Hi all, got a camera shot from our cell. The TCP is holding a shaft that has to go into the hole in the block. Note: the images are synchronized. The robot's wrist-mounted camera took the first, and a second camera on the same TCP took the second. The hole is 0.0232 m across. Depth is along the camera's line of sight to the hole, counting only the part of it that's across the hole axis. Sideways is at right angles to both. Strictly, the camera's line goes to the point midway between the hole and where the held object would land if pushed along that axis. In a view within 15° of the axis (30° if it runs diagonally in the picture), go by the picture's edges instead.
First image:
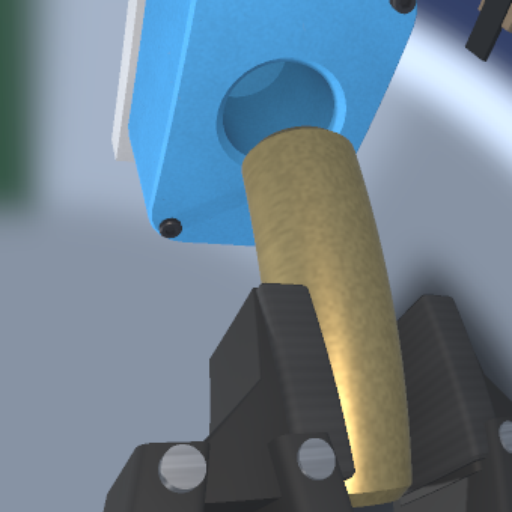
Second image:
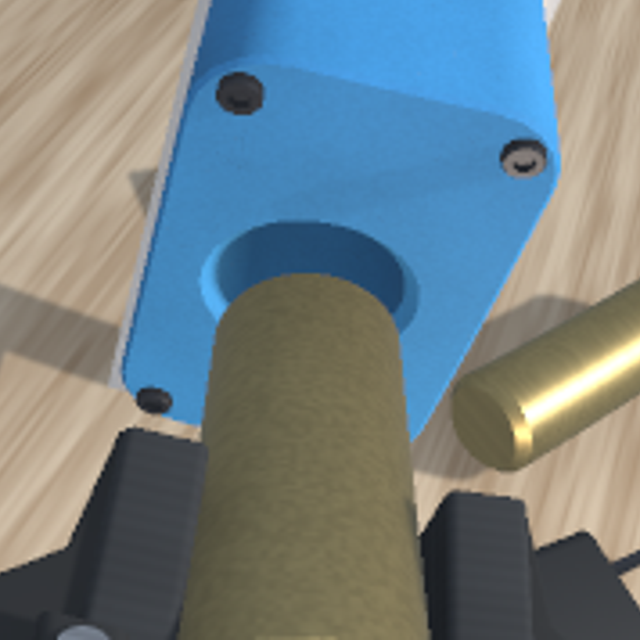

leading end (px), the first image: (296, 154)
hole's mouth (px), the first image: (283, 119)
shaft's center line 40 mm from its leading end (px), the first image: (338, 379)
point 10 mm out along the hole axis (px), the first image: (302, 151)
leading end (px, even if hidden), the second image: (306, 341)
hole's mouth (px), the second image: (309, 294)
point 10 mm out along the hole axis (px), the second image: (301, 358)
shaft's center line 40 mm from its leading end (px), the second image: (301, 580)
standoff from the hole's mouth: 8.7 mm
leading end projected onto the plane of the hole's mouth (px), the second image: (313, 285)
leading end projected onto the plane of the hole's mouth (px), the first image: (280, 127)

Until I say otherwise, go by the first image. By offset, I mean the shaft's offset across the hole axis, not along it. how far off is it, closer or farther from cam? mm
farther, 1.2 mm

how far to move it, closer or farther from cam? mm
closer, 1.2 mm

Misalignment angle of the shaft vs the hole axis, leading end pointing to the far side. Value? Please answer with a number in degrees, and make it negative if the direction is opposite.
-14

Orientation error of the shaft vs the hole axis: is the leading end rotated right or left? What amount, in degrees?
right, 13°

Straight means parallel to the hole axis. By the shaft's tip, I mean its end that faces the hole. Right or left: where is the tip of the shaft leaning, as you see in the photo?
right
